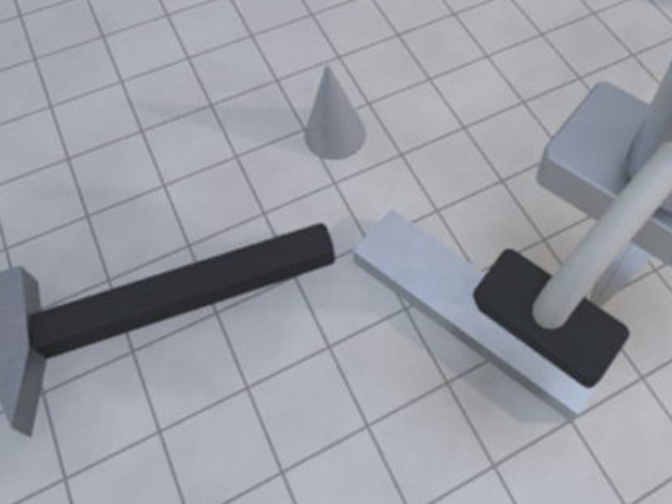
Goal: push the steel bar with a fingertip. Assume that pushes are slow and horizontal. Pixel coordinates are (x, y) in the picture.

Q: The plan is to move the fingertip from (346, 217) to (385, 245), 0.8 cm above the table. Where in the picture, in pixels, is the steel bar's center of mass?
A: (475, 308)

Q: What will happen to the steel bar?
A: It slides along with almost no turn.
